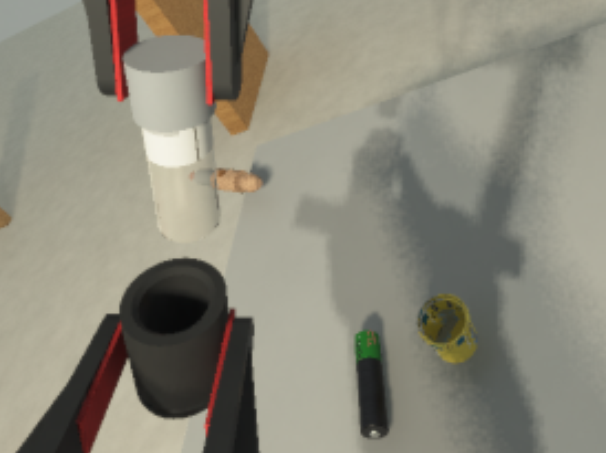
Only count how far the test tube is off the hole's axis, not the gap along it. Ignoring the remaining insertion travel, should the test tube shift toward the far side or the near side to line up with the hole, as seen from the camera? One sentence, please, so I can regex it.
It should shift toward the near side.
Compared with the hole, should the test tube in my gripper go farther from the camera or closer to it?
It should go closer to the camera.
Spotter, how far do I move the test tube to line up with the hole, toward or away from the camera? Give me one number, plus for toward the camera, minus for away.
+17 mm
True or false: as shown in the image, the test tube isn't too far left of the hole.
True
